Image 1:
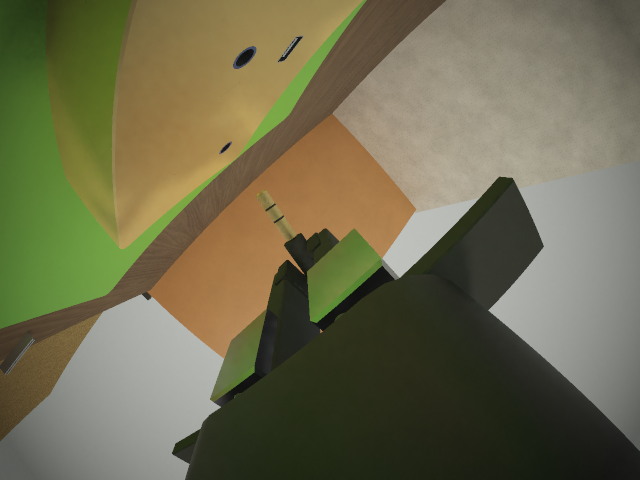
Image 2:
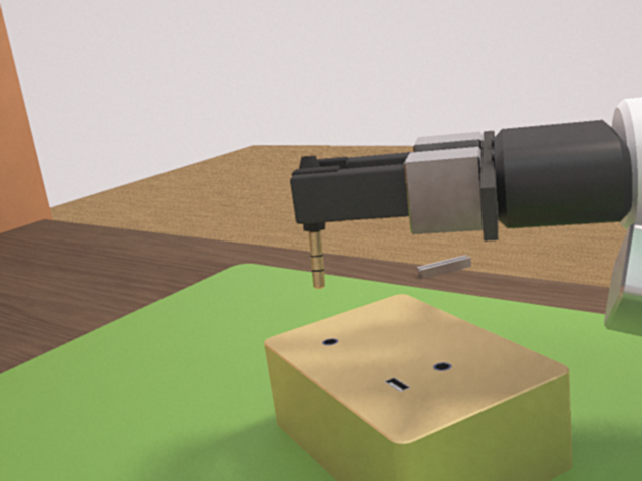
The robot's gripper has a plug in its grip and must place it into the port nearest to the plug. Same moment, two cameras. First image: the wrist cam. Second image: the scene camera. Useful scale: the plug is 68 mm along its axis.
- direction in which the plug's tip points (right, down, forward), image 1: [-0.54, -0.81, -0.24]
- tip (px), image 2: (319, 287)
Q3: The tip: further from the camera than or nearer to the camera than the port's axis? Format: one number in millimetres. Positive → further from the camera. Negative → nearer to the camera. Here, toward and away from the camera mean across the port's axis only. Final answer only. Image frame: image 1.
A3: 3
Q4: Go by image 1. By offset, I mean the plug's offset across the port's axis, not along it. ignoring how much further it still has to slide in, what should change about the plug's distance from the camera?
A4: make it closer
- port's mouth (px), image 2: (330, 341)
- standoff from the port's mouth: 29 mm
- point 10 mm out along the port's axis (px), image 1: (238, 161)
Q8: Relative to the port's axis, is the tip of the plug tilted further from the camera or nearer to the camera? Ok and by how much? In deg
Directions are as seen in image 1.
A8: 1° nearer
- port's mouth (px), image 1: (225, 147)
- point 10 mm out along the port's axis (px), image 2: (327, 324)
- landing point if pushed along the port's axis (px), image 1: (222, 153)
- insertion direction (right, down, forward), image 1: [-0.69, -0.69, -0.22]
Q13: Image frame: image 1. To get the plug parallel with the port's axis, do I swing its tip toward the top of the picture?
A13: no
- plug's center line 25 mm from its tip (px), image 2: (315, 239)
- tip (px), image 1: (260, 192)
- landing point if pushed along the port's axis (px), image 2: (326, 338)
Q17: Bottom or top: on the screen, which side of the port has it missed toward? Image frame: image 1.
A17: bottom
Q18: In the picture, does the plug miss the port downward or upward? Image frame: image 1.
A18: It misses downward in the picture.
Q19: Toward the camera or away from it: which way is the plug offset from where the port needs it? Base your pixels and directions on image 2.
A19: Away
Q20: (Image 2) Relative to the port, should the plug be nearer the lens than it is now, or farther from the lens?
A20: Nearer
